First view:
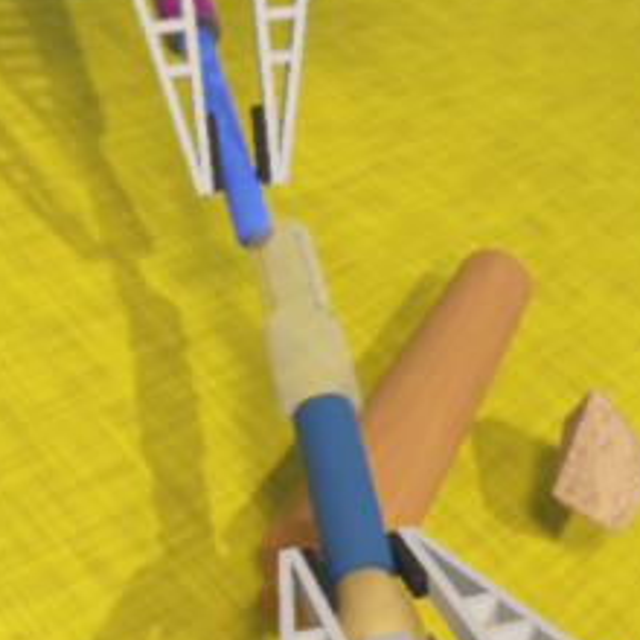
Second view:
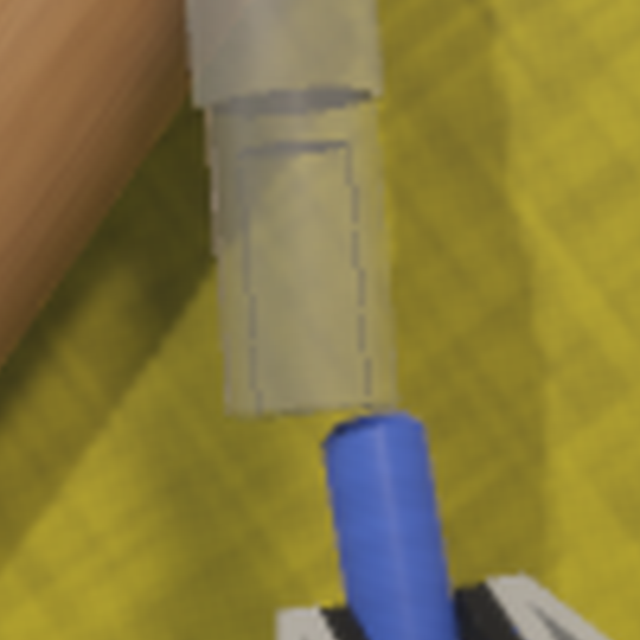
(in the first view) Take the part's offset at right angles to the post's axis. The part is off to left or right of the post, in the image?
Right
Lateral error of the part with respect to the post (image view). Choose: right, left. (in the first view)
Right
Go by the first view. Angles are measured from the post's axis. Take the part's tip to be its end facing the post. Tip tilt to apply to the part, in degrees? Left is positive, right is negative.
+2°
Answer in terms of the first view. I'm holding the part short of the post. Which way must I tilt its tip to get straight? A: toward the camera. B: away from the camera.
A
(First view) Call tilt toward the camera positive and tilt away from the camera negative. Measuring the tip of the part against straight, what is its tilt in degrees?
-8°
